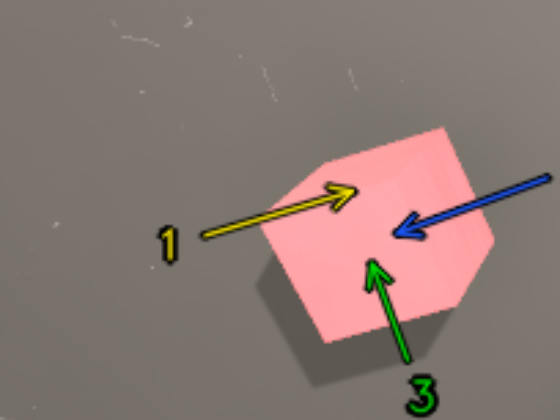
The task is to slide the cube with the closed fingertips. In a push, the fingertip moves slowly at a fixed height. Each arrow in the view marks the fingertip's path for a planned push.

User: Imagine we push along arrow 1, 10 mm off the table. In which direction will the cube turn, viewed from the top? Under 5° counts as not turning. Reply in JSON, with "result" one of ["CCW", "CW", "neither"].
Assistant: {"result": "CW"}
